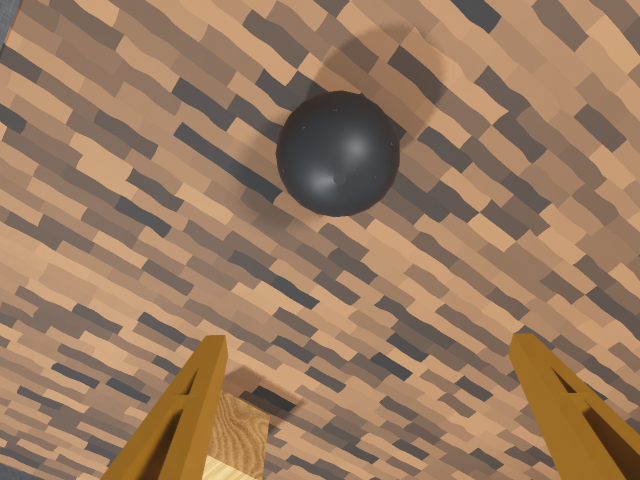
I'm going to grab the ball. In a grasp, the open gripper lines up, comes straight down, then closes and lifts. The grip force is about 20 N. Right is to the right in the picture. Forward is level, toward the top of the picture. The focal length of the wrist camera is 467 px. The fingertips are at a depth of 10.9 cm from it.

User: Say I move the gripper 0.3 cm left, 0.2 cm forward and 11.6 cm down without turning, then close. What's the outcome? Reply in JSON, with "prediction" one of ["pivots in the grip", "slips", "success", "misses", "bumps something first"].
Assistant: {"prediction": "success"}

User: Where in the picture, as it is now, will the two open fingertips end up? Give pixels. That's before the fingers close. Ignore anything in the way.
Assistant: (266, 163) and (414, 161)
